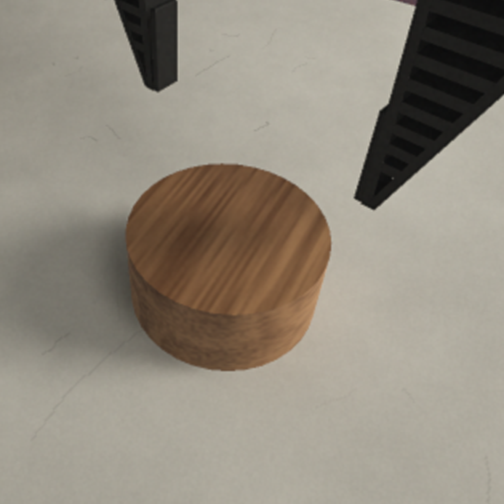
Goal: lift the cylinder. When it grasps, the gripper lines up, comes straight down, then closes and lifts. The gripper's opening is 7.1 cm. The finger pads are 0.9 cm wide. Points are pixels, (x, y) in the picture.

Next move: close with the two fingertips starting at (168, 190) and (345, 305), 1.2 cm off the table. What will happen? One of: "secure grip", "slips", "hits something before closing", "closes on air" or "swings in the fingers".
secure grip
